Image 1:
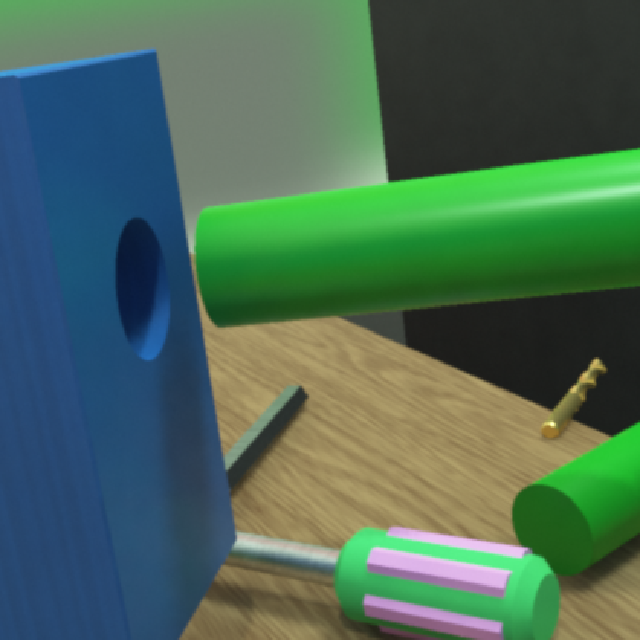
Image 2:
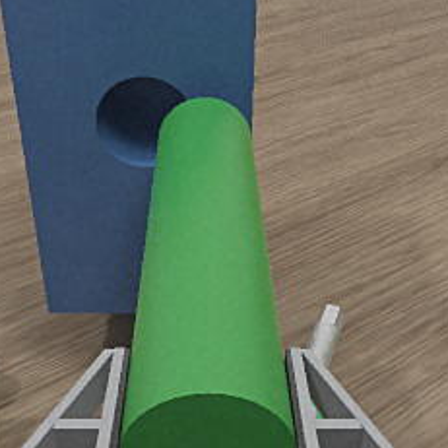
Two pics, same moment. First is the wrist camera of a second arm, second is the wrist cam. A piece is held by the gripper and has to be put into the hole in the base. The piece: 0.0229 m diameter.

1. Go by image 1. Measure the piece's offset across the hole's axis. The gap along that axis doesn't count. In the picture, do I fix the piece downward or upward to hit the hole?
Fix it downward in the picture.
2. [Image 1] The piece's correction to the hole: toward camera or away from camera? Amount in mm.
Toward camera, 15 mm.
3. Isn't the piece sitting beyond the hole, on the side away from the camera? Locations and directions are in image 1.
Yes
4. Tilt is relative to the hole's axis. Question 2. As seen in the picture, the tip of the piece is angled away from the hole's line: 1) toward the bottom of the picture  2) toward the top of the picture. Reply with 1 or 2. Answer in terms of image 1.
1
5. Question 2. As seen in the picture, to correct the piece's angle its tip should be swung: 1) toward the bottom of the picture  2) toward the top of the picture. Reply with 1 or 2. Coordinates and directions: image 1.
2
